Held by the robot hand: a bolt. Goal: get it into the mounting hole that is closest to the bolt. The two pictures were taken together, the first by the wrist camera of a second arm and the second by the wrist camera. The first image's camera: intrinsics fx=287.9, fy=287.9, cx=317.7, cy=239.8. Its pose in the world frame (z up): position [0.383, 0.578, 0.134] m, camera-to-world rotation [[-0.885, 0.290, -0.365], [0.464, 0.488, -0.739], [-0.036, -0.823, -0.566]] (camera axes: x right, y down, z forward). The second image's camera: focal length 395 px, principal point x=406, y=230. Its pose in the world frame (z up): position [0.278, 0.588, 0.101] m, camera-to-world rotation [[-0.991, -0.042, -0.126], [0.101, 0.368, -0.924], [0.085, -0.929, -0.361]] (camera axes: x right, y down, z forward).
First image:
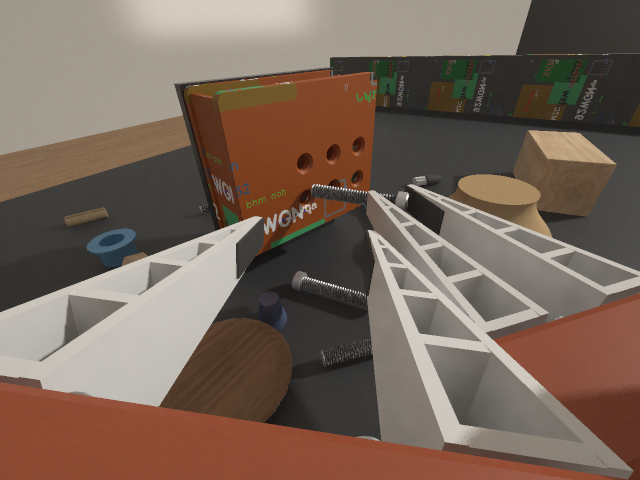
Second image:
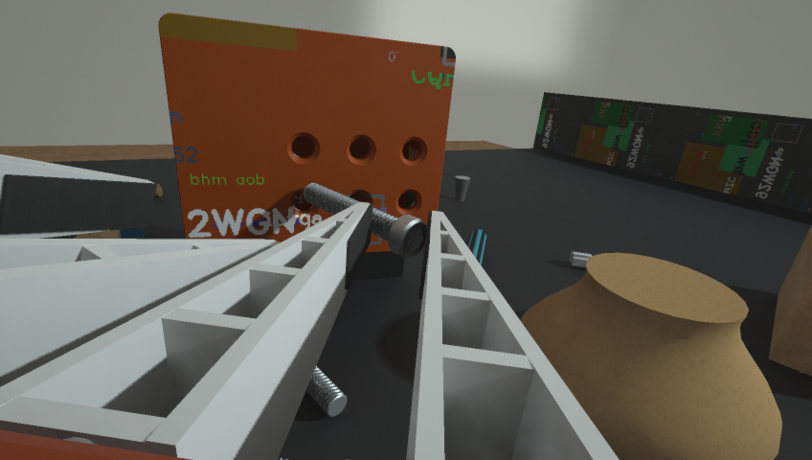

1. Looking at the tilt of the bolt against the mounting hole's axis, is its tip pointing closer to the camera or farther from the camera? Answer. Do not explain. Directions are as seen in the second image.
Closer
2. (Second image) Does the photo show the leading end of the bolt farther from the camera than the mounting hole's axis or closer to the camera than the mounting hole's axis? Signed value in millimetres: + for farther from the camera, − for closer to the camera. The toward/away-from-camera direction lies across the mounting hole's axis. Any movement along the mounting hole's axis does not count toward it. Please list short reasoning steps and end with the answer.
The second image: tip at x=311, y=192, mounting hole at x=304, y=204
The first image: tip at x=313, y=190, mounting hole at x=307, y=199
Let g be the gap along the axis, d the offset away from the second image's camera, and s the offset to the right in the second image
s ≈ 5.0 mm
In the second image it looks -4.4 mm out along the axis: 0.32 g + 0.95 d - 0.04 s = -4.4
In the first image it looks 1.1 mm out along the axis: 0.7 g + 0.6 d + 0.39 s = 1.1
Solving: g = 3.6 mm, d = -5.6 mm
Answer: -5.6
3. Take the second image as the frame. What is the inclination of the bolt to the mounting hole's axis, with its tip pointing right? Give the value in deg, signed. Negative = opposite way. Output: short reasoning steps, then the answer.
Tip at x=311, y=192
50 mm back along its center line: x=385, y=226
If it were straight, that would be at x=327, y=232
The difference has a component of 59.1 px right
At about 2.66 px/mm, that's 59.1 / 2.66 = 22.2 mm
Its tail end leans asin(22.2 / 50) = 26° that way, so its tip points left
Answer: -26
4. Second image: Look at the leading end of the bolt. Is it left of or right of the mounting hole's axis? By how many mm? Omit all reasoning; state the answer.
Right, 5.0 mm
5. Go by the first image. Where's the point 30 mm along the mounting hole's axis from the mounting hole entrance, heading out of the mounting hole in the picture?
x=335, y=213
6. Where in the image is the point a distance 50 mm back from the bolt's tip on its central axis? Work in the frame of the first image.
x=382, y=200
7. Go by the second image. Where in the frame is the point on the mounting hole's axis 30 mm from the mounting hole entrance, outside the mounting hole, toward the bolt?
x=311, y=227
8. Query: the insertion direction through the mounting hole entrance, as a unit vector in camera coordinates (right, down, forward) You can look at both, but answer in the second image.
[-0.32, -0.37, 0.87]
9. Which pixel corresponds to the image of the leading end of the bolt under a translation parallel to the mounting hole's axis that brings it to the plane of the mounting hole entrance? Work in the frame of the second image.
x=310, y=190
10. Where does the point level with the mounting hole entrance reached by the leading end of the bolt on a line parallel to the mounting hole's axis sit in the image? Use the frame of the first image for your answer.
x=310, y=189
